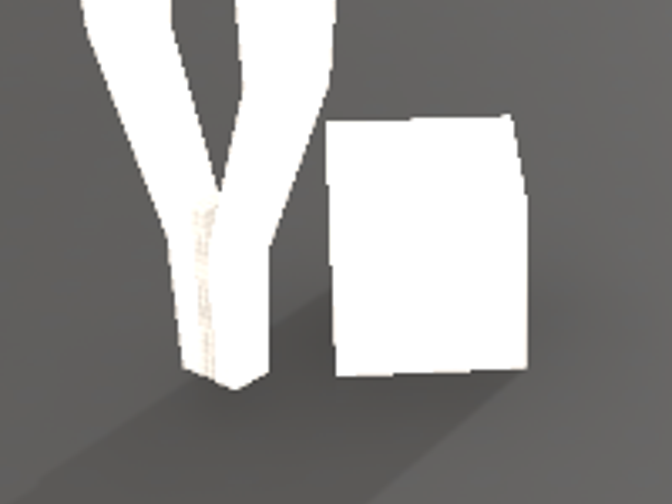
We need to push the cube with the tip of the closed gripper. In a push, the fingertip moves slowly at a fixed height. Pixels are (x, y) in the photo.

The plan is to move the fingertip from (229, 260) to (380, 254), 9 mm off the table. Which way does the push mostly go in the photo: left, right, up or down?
right

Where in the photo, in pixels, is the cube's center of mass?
(425, 244)

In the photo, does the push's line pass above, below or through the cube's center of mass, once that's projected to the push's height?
Above it

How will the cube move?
It slides, and turns clockwise by about 30° (seen from above).
